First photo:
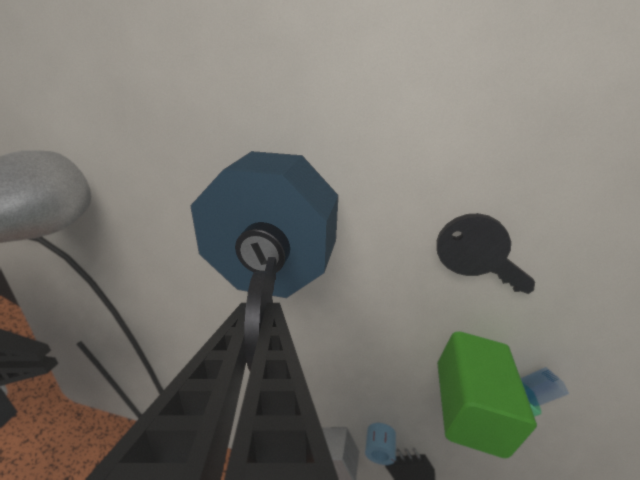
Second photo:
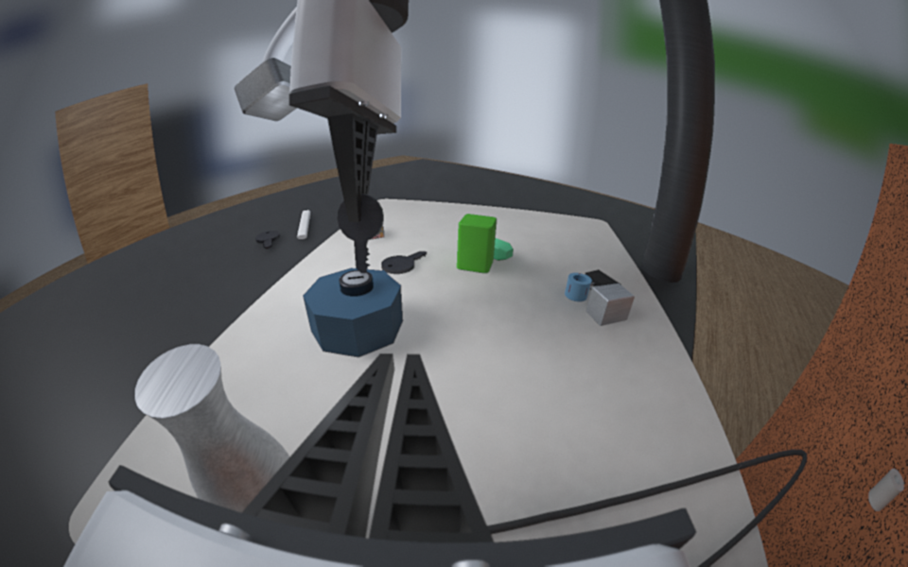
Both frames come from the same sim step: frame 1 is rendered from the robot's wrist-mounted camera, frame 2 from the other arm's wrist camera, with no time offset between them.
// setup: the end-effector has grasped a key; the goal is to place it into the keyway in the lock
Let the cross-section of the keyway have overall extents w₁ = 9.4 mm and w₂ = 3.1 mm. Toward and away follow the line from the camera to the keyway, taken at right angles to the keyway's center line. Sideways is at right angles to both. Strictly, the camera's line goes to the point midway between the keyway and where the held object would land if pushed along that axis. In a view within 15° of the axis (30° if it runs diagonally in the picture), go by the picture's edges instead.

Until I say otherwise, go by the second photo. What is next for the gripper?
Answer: Tilt the key's rear end 14° toward the camera, pivoting on its leading end. Turn it 21° counterclockwise, as seen from its rear end. Shift the key 4.9 mm left and 3.7 mm toward the camera. Then guide it straight in.
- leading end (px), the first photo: (273, 263)
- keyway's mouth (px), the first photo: (259, 253)
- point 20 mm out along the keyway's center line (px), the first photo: (235, 286)
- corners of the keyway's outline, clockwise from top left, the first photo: (250, 243), (257, 242), (268, 263), (261, 265)
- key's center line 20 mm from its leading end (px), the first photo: (266, 295)
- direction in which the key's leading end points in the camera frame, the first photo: [0.00, -0.42, 0.91]
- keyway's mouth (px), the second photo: (355, 277)
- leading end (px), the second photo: (363, 272)
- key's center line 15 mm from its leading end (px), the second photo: (361, 247)
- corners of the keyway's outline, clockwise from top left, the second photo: (347, 277), (363, 275), (364, 278), (347, 279)
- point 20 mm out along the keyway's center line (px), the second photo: (352, 244)
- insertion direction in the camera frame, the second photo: [-0.03, 0.87, 0.50]
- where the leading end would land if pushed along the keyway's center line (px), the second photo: (363, 273)
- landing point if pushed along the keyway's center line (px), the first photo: (273, 262)

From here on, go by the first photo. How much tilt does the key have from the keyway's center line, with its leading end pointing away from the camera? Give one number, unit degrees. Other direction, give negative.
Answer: 10
